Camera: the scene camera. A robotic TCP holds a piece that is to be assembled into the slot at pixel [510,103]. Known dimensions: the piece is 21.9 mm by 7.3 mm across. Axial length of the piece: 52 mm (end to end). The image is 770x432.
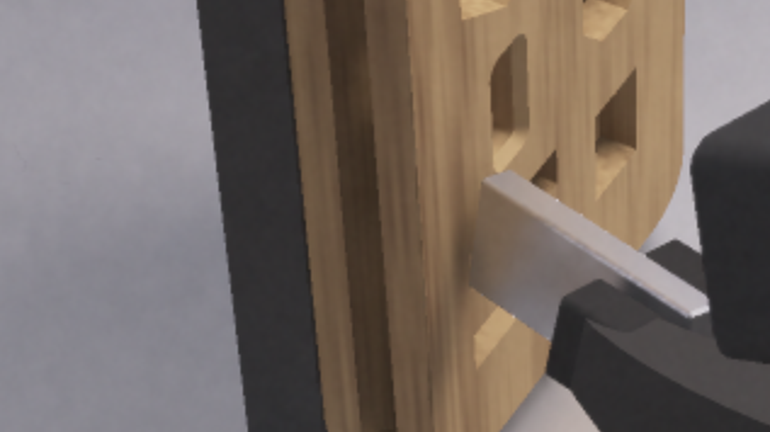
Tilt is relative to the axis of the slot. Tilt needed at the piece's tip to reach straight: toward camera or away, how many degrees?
Toward, 17°
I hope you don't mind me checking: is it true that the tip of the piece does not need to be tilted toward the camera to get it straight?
No
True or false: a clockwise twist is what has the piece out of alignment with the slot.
True
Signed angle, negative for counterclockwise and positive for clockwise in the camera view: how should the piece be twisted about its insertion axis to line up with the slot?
-18°
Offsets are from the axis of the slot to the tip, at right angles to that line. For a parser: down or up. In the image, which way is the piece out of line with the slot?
down
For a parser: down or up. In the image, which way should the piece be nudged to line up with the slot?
up
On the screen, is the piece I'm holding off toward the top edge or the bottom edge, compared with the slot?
bottom
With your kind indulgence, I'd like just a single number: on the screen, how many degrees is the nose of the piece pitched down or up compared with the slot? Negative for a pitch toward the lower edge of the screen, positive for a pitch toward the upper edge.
+9°
